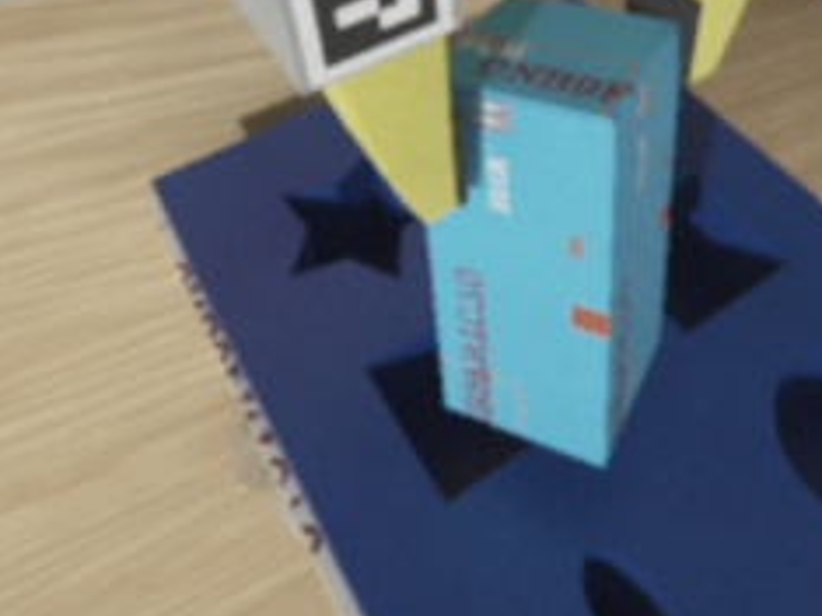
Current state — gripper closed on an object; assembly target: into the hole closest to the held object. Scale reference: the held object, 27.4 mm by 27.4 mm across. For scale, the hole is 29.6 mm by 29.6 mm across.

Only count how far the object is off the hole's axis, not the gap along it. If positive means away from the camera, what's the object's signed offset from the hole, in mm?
-4.3 mm
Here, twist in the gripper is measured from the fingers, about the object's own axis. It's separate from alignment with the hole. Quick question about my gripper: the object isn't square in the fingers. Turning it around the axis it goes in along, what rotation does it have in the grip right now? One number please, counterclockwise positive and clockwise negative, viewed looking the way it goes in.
31°
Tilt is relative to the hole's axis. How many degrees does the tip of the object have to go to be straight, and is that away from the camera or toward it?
12°, away from the camera
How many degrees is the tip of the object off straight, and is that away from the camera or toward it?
12°, toward the camera
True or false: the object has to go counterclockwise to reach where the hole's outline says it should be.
False.
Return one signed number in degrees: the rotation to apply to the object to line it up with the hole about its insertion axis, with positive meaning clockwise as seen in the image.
30
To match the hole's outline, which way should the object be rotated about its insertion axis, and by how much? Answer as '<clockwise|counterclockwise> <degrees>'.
clockwise 30
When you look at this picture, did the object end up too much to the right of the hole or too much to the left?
right
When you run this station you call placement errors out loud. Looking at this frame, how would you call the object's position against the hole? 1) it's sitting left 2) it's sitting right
2
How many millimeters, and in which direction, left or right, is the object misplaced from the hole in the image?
14.6 mm, right
